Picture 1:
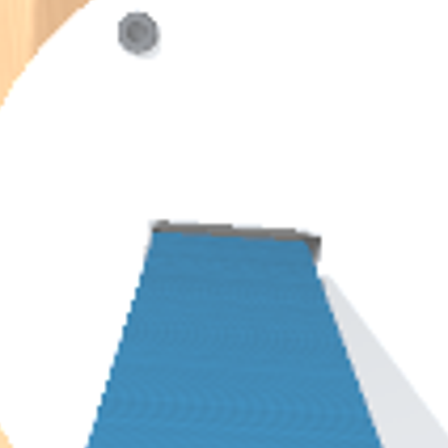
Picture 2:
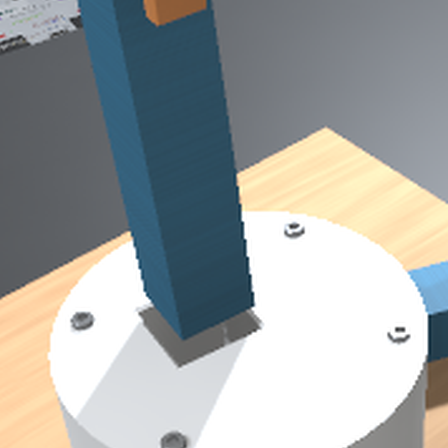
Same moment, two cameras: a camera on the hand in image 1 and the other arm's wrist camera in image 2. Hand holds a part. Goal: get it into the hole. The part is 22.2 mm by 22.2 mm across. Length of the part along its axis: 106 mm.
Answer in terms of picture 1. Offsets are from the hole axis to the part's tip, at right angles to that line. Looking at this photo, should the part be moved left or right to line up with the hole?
It should be moved right.
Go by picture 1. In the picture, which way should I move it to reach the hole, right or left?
right
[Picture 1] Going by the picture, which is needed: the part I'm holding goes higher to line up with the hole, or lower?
lower
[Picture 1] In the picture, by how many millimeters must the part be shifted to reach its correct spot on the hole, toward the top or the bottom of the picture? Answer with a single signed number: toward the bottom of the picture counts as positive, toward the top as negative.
+2 mm
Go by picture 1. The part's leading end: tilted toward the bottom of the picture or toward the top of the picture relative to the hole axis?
Up
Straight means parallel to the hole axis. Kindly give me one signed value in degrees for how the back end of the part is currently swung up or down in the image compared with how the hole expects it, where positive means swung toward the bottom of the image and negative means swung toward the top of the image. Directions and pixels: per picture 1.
+1.9°
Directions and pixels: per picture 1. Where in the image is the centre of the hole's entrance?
(231, 315)
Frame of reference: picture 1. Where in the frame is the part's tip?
(224, 311)
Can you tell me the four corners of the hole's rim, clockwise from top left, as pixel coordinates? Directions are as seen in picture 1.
(152, 226), (322, 237), (309, 404), (142, 392)
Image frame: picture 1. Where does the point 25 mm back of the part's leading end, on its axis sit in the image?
(225, 353)
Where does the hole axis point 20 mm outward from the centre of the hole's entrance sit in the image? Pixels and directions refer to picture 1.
(234, 342)
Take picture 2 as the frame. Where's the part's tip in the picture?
(199, 300)
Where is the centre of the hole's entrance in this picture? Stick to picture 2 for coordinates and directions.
(198, 318)
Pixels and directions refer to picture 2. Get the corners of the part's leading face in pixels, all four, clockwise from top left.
(144, 294), (215, 262), (255, 306), (182, 341)
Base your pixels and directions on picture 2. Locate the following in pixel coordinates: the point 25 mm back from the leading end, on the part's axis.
(186, 229)
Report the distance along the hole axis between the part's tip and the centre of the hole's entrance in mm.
5 mm
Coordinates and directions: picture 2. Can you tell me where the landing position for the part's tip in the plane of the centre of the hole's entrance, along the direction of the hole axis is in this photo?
(201, 313)
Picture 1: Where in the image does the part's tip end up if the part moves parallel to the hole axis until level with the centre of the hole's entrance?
(224, 305)
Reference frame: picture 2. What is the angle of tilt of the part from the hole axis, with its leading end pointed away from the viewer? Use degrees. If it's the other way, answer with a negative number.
+0.4
